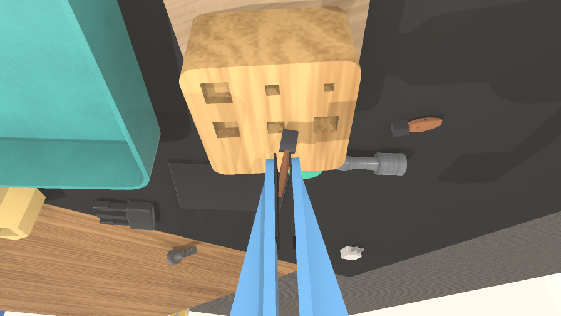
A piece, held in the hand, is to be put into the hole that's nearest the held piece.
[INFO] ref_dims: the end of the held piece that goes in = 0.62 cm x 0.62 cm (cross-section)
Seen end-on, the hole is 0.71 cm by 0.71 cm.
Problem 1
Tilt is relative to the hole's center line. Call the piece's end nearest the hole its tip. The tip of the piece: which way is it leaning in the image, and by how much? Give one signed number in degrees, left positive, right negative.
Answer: -11°

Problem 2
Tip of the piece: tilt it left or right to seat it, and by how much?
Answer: Left by 11°

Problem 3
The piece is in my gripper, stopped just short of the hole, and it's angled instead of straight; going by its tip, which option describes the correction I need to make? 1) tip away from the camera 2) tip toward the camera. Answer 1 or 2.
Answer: 1

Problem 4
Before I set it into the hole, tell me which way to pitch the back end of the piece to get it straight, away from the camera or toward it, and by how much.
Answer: Toward the camera by 28°

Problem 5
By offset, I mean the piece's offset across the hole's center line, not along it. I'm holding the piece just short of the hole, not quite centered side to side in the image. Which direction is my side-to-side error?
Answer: Rightward.

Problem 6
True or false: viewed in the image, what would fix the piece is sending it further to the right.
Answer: False

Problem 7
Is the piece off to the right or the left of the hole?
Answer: It's off to the right.
